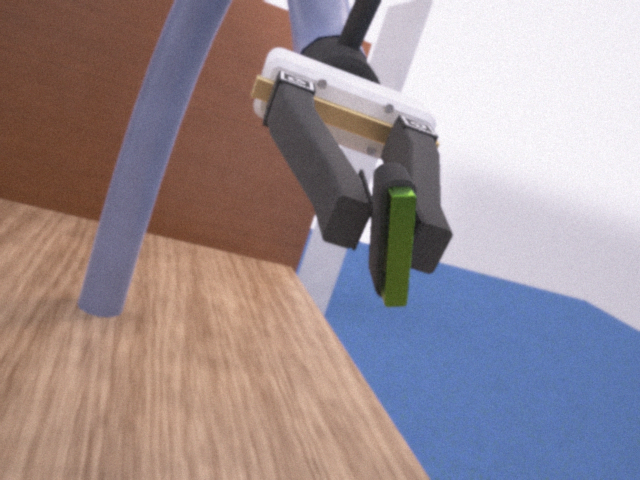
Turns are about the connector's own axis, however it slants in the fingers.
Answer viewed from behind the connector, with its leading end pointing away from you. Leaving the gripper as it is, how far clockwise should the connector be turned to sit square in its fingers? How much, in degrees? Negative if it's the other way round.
-20
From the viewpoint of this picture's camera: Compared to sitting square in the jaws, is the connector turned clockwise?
no
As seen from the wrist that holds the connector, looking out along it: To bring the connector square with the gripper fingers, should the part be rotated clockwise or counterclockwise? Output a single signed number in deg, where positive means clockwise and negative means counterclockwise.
-20
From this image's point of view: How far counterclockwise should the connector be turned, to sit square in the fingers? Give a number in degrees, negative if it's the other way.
-20
